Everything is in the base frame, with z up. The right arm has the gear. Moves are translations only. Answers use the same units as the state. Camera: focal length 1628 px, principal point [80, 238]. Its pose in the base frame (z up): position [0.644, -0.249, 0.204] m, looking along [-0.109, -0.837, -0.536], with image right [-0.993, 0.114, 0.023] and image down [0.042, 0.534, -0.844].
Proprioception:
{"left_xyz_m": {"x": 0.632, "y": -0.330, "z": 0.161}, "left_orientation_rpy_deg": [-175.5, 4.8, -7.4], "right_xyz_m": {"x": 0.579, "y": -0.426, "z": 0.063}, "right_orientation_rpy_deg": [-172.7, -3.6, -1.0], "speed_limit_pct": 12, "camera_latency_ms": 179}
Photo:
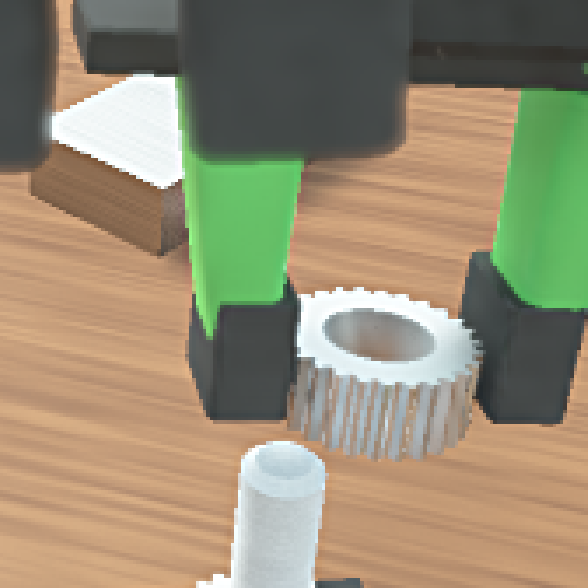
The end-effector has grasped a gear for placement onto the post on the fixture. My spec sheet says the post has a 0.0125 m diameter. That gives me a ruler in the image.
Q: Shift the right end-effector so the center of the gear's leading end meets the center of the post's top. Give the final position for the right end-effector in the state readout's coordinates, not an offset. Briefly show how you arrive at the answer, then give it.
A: Now at {"x": 0.579, "y": -0.426, "z": 0.063}
Move by {"x": 0.011, "y": -0.001, "z": -0.009}
x: 0.579 + 0.011 = 0.590
y: -0.426 - 0.001 = -0.427
z: 0.063 - 0.009 = 0.054
Final answer: {"x": 0.590, "y": -0.427, "z": 0.054}
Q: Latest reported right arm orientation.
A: [-172.7, -3.6, -1.0]
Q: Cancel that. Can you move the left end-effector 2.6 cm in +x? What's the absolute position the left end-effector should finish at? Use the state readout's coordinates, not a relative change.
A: {"x": 0.658, "y": -0.330, "z": 0.161}
